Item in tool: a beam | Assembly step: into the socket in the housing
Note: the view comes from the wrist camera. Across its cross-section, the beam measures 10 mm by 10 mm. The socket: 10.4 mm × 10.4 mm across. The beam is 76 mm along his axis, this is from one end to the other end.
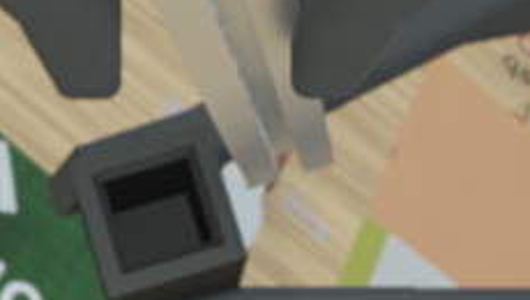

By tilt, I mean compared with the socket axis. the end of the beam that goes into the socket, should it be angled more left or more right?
left
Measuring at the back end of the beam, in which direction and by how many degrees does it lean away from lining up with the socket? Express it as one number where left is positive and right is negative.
+9°
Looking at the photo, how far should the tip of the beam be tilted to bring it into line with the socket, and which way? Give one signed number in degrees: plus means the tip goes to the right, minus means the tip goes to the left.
-9°
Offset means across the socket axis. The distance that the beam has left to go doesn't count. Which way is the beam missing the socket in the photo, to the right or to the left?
It's missing it to the right.
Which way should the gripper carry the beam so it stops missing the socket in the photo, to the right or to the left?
It should carry it to the left.
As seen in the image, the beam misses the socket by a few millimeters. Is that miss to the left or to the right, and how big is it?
To the right, 13.6 mm
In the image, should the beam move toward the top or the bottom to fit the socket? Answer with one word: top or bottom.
bottom
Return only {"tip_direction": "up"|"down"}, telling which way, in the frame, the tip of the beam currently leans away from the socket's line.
{"tip_direction": "up"}
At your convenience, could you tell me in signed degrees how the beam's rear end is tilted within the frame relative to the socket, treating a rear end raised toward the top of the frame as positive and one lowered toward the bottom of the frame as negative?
-2°
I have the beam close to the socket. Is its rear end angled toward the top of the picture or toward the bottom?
Bottom
